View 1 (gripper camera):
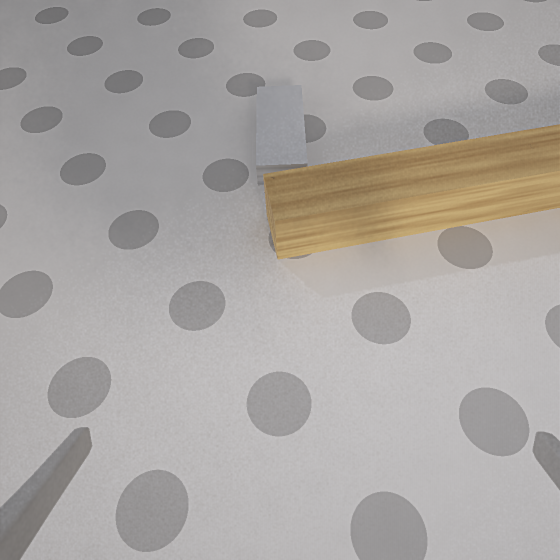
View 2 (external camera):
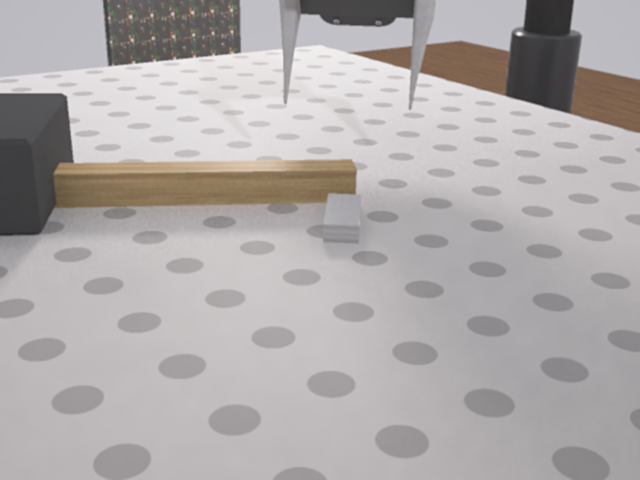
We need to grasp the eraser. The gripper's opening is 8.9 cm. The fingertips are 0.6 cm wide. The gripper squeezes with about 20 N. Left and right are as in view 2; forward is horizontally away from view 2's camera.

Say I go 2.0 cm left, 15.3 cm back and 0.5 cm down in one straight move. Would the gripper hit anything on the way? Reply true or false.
false
